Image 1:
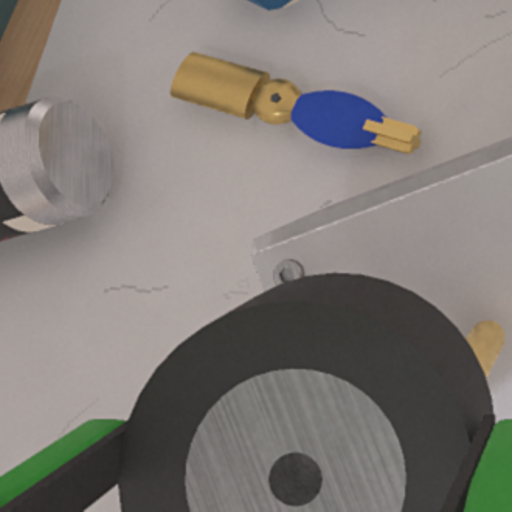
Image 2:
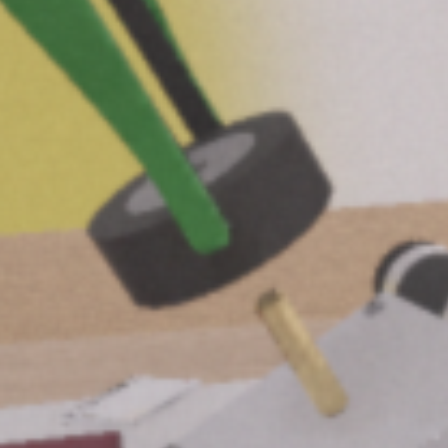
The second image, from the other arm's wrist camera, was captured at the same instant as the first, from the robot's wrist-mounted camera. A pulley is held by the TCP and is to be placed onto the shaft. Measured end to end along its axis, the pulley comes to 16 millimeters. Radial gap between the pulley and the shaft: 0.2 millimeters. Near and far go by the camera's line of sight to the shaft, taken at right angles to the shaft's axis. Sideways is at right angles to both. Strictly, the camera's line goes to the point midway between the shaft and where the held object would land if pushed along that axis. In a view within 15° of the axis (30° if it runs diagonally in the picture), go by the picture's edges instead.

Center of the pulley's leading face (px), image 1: [340, 427]
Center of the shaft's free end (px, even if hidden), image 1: [456, 390]
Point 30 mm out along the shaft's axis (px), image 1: [403, 479]
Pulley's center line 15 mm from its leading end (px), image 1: [300, 474]
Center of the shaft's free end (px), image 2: [266, 295]
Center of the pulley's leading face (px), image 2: [234, 242]
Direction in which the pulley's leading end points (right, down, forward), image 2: [0.42, 0.84, 0.35]
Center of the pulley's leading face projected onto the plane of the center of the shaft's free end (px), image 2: [253, 272]
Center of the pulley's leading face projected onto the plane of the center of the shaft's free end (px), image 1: [356, 408]
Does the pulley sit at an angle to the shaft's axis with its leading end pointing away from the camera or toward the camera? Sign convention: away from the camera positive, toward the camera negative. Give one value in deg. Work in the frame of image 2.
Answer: 0
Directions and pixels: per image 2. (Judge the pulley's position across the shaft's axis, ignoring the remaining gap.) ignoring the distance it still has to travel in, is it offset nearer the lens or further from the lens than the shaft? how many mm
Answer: further from the lens, 15.0 mm
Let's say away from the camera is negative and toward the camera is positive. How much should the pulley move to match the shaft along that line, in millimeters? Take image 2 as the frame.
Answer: +15.0 mm
